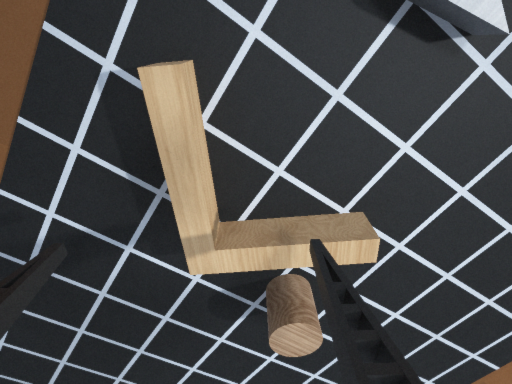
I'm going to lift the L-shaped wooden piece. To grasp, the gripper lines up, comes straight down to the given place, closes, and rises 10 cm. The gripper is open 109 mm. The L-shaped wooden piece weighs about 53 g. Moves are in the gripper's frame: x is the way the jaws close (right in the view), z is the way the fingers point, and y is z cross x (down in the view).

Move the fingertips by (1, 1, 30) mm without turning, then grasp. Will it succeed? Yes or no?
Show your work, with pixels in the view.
Open fingertips: (100, 213) and (301, 210)
Their height above the table: 16 mm
Way in: clear.
The fingers overlap it by 11 mm from their tips.
Width at the pads: 16 mm
Once gripped, the pads press on it head-on.
Weight: about 53 g
Center of mass: (240, 208), 24 mm horizontally from the middle of where it's gripped
The pads can hold that.
Answer: Yes

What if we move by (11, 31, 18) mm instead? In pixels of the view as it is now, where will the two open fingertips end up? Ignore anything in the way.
(122, 269) and (318, 266)
